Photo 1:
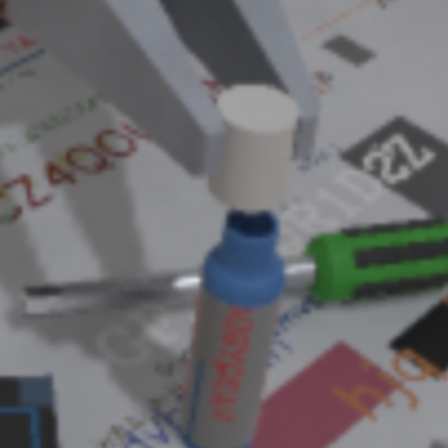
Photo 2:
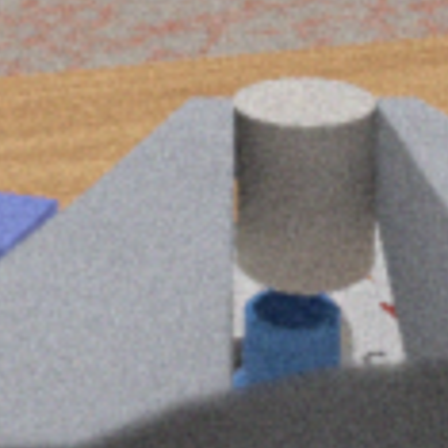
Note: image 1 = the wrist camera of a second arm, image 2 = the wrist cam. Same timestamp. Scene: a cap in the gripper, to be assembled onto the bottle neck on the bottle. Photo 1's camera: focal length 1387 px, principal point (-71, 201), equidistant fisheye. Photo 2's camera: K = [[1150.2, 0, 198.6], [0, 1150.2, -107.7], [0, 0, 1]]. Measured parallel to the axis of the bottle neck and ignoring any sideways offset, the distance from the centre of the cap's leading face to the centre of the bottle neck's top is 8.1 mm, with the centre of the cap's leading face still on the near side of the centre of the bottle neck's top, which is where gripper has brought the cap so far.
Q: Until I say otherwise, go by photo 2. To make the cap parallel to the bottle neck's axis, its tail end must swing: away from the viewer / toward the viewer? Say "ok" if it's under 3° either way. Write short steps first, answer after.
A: If it were straight, the cap would be seen about 64° from end-on
It's seen about 63° from end-on
Its tail end leans 64 - 63 = 1° toward the viewer, so its leading end points away from the viewer
Answer: ok

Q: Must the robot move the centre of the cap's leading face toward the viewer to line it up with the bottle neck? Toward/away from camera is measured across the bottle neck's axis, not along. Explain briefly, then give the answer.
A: Photo 2: leading end at (304, 260), bottle neck at (292, 307)
Photo 1: leading end at (246, 187), bottle neck at (252, 222)
Let g be the gap along the axis, d the offset away from photo 2's camera, and s the offset to the right in photo 2
s ≈ 1.6 mm
In photo 2 it looks 5.8 mm out along the axis: 0.88 g + 0.47 d = 5.8
In photo 1 it looks 7.4 mm out along the axis: 0.77 g - 0.57 d - 0.28 s = 7.4
Solving: g = 8.1 mm, d = -2.8 mm
Answer: No

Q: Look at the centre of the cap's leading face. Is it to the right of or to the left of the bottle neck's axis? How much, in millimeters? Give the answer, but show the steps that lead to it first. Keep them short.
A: Leading end at (304, 260), bottle neck at (292, 307)
Gap along the axis ≈ 8.1 mm
Pushed straight on, it lands at (304, 319)
Its miss has a component of 12.0 px to the right
Scale that way ≈ 7.61 px/mm
Offset = 12.0 / 7.61 = 1.6 mm
Answer: 1.6 mm right
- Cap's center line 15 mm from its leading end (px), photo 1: (254, 133)
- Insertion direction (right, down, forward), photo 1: [0.02, 0.77, 0.64]
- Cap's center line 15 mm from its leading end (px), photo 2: (304, 150)
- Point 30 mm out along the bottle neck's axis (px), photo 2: (293, 90)
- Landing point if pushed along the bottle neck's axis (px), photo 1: (241, 215)
